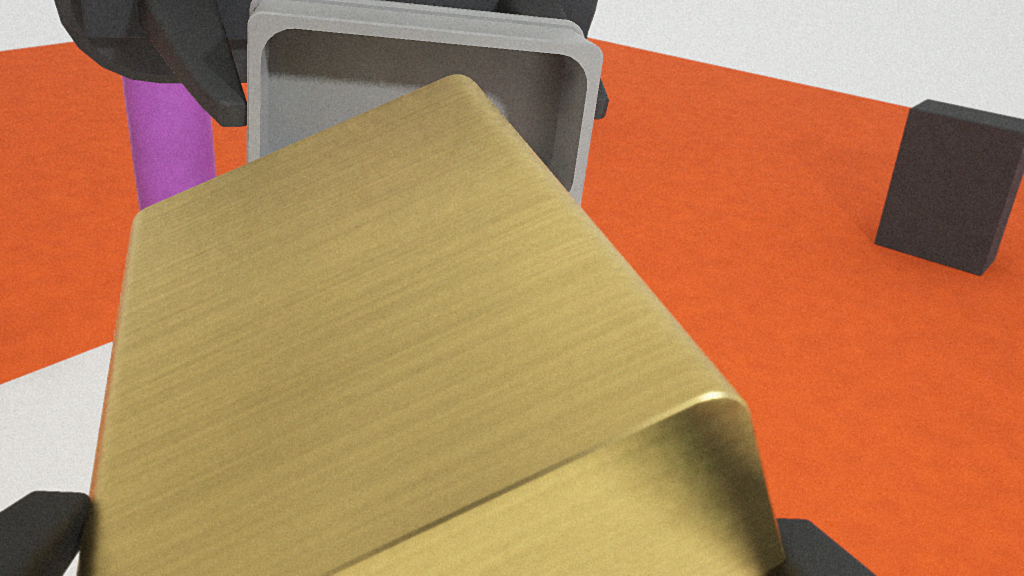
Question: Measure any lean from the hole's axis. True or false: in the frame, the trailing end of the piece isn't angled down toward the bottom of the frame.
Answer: False
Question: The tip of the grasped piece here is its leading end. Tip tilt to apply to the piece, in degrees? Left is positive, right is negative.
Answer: -7°
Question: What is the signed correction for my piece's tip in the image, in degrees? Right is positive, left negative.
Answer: 7°
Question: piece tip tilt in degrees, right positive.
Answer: -7
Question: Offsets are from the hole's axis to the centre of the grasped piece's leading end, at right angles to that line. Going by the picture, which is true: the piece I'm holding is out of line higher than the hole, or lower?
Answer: lower
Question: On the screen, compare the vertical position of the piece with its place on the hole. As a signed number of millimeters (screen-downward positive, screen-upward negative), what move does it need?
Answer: -5.6 mm
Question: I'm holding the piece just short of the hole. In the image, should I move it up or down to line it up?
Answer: up
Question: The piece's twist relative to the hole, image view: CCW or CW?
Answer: CCW
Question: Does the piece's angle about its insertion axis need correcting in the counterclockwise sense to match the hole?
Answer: No.
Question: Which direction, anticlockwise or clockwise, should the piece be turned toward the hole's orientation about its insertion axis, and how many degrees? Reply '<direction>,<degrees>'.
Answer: clockwise,27
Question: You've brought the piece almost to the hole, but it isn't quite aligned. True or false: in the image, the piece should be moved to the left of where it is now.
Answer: False
